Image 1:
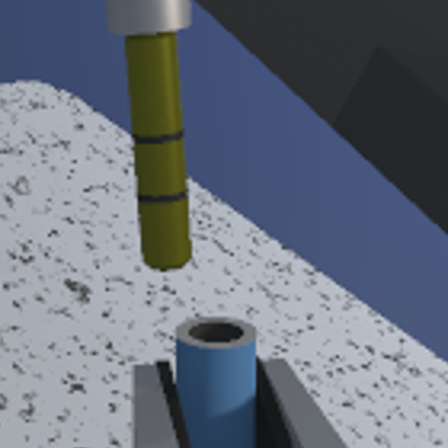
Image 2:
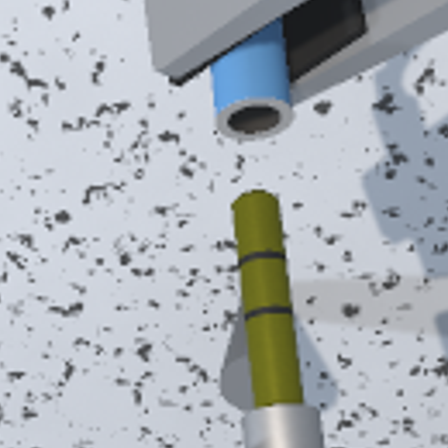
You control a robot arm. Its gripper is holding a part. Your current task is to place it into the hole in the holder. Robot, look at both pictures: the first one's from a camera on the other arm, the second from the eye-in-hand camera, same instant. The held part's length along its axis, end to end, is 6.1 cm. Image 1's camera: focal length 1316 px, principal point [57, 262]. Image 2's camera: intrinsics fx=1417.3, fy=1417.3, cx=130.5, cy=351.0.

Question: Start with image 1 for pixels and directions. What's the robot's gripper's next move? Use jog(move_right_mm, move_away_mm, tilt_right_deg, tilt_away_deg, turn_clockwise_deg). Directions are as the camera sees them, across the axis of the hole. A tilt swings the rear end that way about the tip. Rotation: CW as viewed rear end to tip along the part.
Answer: jog(6.1, -5.1, 4, -2, 0)
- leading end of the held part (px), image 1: [167, 265]
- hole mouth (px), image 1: [216, 332]
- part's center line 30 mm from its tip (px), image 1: [149, 28]
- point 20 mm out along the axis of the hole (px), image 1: [217, 177]
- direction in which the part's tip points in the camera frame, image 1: [0.10, 0.95, 0.29]
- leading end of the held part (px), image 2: [254, 196]
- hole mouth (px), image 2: [254, 119]
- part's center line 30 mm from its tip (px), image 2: [280, 415]
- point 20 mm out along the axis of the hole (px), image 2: [270, 259]
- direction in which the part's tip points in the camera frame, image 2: [-0.08, -0.95, 0.31]
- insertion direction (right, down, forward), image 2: [-0.07, -0.92, 0.38]
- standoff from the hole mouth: 7.0 mm
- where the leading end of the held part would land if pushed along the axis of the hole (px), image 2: [249, 151]
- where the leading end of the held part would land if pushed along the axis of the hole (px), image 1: [167, 316]

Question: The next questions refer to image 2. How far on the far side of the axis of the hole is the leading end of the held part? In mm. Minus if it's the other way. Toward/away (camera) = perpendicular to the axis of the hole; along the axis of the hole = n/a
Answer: 7.8

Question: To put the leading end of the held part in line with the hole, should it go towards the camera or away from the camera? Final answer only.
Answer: towards
